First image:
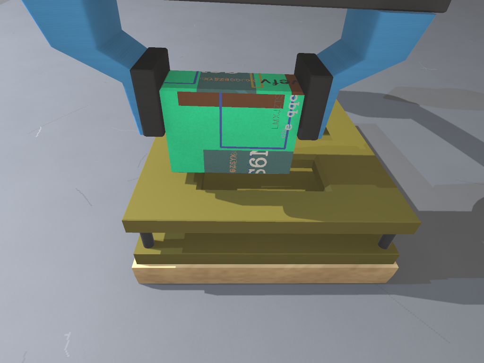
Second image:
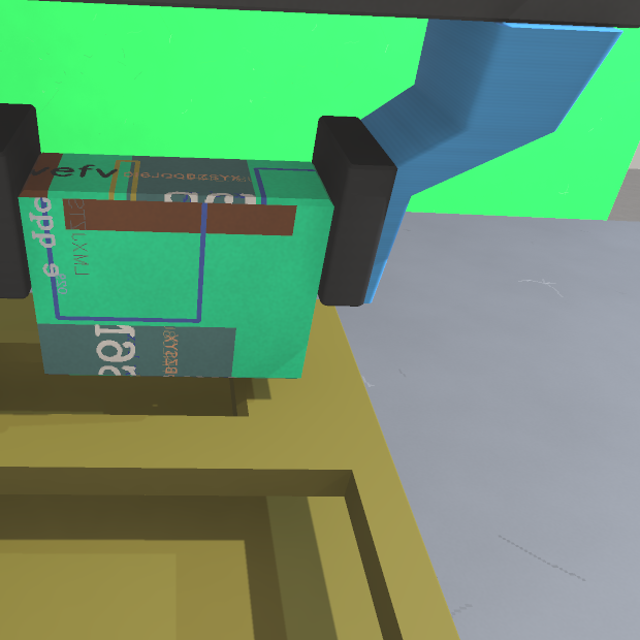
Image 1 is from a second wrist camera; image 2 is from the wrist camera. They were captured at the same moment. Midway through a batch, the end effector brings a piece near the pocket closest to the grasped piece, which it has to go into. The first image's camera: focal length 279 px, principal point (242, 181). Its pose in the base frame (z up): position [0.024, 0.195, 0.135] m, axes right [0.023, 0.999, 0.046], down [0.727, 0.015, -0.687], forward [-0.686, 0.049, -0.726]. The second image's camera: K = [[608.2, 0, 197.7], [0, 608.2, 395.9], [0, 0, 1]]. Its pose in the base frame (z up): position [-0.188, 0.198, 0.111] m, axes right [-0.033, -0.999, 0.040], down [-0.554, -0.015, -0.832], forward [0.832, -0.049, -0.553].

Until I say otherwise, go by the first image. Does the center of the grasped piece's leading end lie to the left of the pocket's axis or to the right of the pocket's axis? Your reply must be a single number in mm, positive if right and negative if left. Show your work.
Leading end at (231, 161), pocket at (262, 170)
Gap along the axis ≈ 5.4 mm
Pushed straight in, it lands at (230, 170)
Its miss has a component of 31.4 px left
Scale that way ≈ 2.06 px/mm
Offset = 31.4 / 2.06 = 15.2 mm
So: -15.2
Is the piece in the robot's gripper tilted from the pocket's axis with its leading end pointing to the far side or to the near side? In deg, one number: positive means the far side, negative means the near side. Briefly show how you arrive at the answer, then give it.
If it were straight, the piece would be seen about 54° from end-on
It's seen about 54° from end-on
Its rear end leans 54 - 54 = 0°
So: 0
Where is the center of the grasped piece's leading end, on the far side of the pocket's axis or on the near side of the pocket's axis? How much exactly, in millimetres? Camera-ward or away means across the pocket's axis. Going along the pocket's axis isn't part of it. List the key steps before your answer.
The first image: leading end at (231, 161), pocket at (262, 170)
The second image: leading end at (174, 350), pocket at (104, 370)
Let g be the gap along the axis, d the offset away from the first image's camera, and s the offset to the right in the first image
s ≈ -15.2 mm
In the first image it looks 2.7 mm out along the axis: 0.79 g + 0.61 d + 0.04 s = 2.7
In the second image it looks 3.2 mm out along the axis: 0.79 g - 0.6 d + 0.13 s = 3.2
Solving: g = 5.4 mm, d = -1.5 mm
So: near side, 1.5 mm
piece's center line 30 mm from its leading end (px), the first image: (232, 100)
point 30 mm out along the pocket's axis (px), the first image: (268, 113)
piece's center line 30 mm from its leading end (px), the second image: (177, 218)
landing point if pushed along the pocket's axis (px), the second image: (173, 370)
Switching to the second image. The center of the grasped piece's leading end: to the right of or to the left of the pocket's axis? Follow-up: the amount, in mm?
right, 15.3 mm
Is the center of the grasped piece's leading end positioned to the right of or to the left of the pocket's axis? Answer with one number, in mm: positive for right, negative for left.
15.3
